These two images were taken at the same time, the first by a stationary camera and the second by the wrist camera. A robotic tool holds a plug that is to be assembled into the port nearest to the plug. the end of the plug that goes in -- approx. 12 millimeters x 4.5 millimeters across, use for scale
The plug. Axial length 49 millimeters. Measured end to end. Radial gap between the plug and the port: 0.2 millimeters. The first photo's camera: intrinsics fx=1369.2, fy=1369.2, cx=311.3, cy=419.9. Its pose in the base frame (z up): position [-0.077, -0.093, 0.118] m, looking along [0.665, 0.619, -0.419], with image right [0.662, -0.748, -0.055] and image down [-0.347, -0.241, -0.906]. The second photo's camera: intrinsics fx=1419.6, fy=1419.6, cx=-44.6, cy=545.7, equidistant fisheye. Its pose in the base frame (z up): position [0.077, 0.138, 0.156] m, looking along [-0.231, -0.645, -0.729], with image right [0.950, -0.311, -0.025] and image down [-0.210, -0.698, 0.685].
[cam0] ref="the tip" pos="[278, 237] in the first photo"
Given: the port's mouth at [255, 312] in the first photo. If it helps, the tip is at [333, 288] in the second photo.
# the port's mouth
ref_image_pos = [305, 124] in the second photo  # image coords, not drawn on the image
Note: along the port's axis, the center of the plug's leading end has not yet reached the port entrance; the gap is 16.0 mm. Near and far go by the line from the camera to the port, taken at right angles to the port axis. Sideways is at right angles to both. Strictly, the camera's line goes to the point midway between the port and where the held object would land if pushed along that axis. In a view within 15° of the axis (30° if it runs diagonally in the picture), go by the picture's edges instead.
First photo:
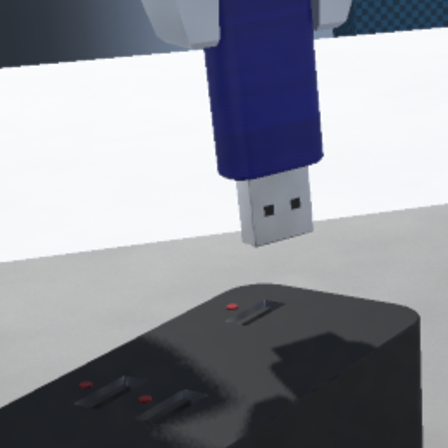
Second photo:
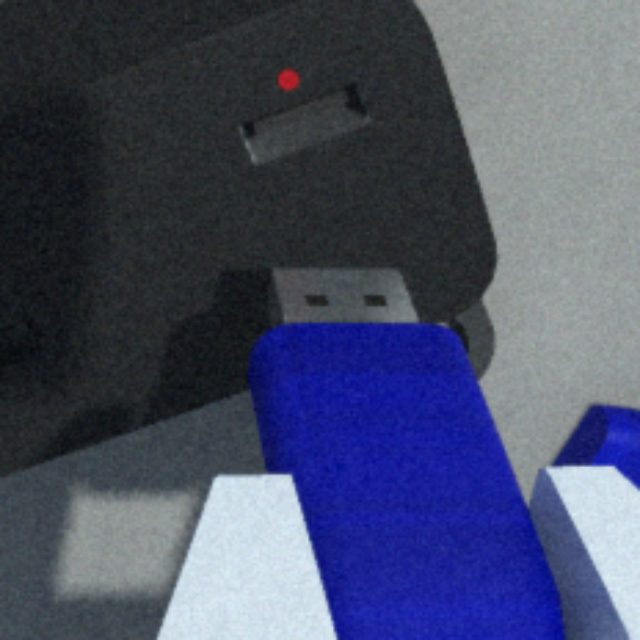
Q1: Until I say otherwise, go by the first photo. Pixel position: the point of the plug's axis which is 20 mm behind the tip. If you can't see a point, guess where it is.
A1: [266, 120]
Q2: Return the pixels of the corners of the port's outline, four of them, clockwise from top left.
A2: [224, 321], [264, 299], [286, 303], [246, 325]
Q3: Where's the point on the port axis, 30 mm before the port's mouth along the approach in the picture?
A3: [243, 147]
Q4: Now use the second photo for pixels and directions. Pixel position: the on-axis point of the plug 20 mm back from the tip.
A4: [373, 419]
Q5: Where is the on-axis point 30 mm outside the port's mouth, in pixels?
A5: [370, 291]
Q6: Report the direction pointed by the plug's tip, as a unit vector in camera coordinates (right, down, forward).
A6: [0.05, -0.67, 0.74]
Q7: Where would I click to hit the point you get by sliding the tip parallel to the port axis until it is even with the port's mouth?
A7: [303, 202]
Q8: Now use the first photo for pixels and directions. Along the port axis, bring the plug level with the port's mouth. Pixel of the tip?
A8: [284, 325]
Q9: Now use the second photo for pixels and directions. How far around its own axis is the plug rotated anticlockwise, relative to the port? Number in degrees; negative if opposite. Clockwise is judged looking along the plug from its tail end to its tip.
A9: -23
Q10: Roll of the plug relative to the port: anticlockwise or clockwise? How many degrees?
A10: 23° clockwise
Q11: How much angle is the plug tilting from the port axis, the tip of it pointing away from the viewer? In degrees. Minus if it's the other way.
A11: +2
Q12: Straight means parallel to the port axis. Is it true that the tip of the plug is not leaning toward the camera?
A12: Yes
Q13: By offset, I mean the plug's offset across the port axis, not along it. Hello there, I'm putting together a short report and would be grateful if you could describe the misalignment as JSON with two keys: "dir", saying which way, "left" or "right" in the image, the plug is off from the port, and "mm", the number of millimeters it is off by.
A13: {"dir": "left", "mm": 3.0}
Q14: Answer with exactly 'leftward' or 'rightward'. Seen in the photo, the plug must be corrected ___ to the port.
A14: rightward
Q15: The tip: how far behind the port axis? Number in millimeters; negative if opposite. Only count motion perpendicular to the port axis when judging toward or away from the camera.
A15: +8.3
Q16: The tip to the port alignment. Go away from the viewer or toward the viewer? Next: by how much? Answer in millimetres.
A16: 8.3 mm toward
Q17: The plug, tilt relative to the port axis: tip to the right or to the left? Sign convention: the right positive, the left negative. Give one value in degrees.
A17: +1
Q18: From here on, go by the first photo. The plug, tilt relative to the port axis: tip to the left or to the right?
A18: right
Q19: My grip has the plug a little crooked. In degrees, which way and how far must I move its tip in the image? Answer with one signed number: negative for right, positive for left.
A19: 2°
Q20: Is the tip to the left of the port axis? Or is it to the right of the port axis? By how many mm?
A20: 4.9 mm right
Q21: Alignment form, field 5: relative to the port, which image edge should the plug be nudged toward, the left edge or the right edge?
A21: Left edge
